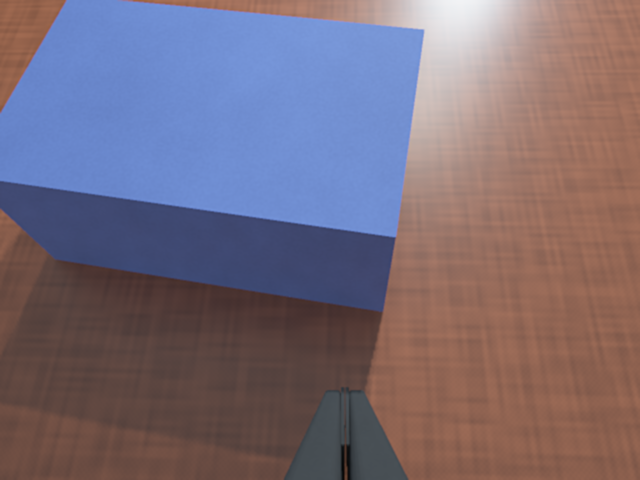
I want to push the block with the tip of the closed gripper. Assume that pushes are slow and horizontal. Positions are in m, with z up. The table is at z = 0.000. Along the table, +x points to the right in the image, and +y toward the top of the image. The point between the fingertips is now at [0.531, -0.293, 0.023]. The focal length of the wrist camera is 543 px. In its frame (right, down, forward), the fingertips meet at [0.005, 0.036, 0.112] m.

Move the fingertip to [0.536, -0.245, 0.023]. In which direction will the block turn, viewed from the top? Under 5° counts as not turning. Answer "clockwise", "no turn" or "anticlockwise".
anticlockwise

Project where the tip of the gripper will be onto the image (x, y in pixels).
[362, 215]

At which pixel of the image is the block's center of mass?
[225, 153]
